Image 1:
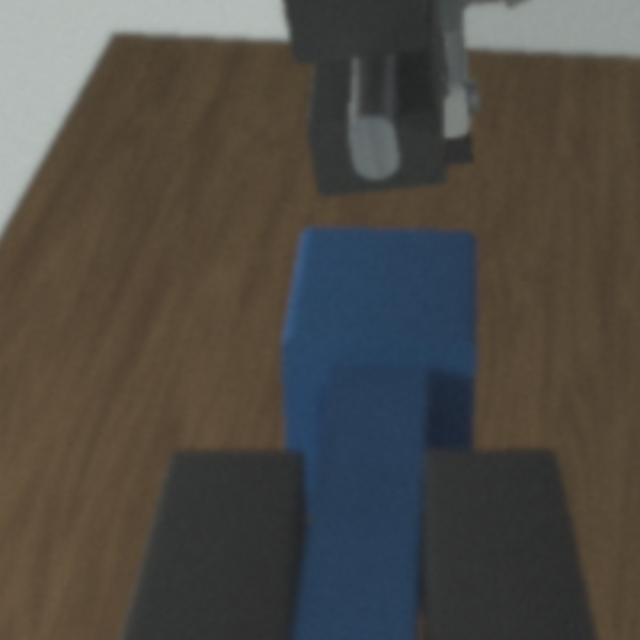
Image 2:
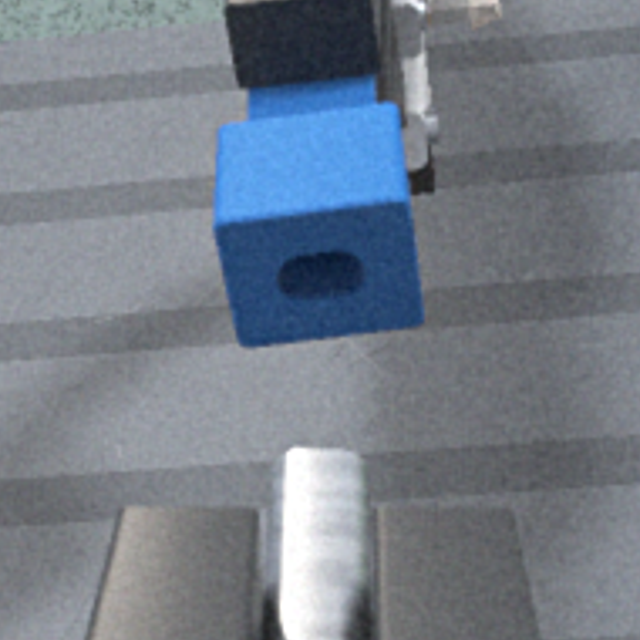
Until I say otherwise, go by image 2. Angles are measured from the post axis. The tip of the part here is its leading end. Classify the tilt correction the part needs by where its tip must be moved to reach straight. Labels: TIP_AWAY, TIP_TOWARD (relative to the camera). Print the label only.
TIP_TOWARD
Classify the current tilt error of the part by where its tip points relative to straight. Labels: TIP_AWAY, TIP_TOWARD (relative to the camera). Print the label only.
TIP_AWAY
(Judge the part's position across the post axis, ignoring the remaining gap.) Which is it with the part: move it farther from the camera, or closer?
Move it closer to the camera, 2 mm.
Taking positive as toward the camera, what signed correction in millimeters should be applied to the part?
+2 mm
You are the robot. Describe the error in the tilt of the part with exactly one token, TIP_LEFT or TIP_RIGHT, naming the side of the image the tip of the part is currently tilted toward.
TIP_RIGHT
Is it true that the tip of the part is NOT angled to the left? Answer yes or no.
yes
